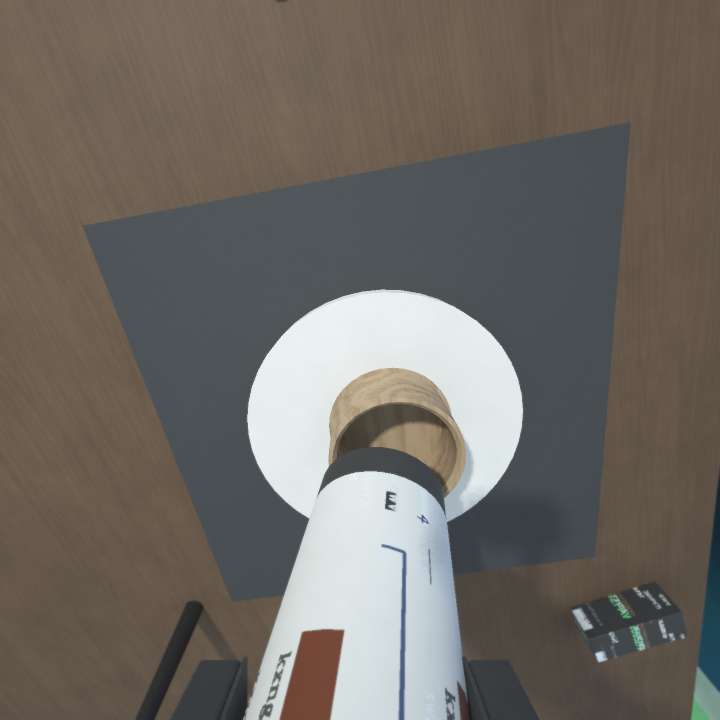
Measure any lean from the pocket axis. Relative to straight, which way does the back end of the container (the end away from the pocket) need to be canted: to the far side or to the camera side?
Camera side
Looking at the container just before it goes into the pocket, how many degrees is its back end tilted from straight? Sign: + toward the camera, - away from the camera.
-4°
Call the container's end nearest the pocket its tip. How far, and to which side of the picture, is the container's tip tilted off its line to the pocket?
9° to the right
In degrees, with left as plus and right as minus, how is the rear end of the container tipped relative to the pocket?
+9°
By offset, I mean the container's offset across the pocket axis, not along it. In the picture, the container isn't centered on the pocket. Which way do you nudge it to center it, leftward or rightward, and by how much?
Rightward, 10 mm
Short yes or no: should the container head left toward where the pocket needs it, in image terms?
No
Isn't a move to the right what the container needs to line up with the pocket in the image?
Yes
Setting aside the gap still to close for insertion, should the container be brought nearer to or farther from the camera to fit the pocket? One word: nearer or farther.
nearer
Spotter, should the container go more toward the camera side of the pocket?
Yes
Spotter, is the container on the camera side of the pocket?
No
